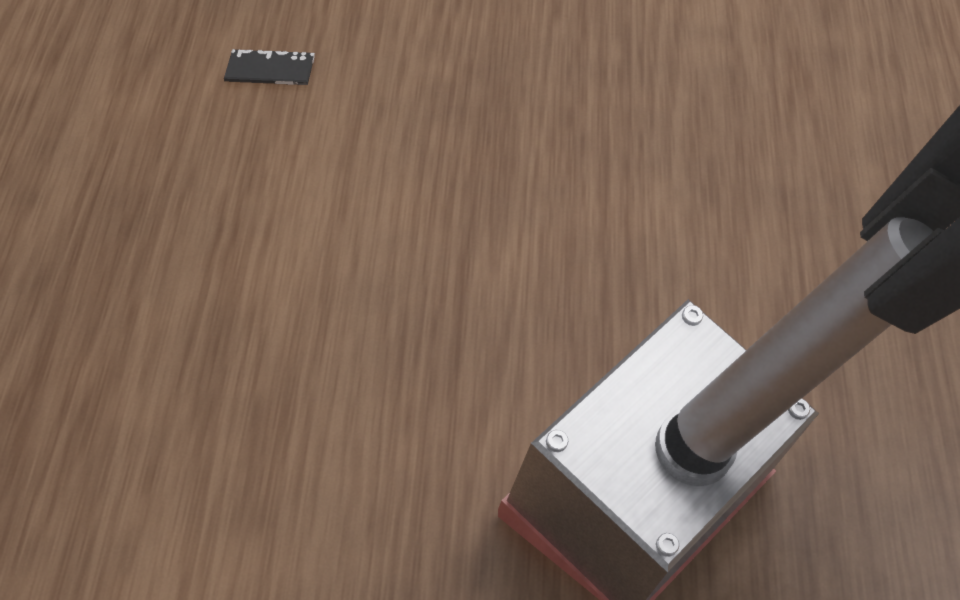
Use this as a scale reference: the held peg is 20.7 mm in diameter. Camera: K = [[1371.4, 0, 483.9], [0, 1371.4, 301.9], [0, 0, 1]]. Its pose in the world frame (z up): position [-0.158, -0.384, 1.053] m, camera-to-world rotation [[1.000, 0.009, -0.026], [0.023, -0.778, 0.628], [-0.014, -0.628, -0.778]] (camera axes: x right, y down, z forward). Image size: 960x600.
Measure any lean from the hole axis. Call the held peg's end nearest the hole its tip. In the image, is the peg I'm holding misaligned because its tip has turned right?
No
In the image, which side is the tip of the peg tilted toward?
Left
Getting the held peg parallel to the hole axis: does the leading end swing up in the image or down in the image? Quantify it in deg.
Up, 9 deg
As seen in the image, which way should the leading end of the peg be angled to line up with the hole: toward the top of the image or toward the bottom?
top
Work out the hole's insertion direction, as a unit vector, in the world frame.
[-0.16, 0.15, -0.98]
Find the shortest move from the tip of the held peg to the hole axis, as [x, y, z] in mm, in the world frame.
[0.2, 0.0, 0.0]
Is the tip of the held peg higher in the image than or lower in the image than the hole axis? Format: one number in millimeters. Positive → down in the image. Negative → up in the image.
0.0
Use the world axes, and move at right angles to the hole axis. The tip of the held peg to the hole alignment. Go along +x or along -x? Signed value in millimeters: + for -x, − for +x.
-0.2
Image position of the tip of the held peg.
(702, 435)
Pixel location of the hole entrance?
(699, 441)
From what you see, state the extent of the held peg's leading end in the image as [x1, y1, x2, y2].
[679, 412, 724, 459]
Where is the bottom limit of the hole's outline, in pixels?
(701, 474)
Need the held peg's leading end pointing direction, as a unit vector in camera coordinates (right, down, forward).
[-0.47, 0.56, 0.68]
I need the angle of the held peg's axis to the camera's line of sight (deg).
50 deg
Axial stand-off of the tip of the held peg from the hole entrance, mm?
4.2 mm
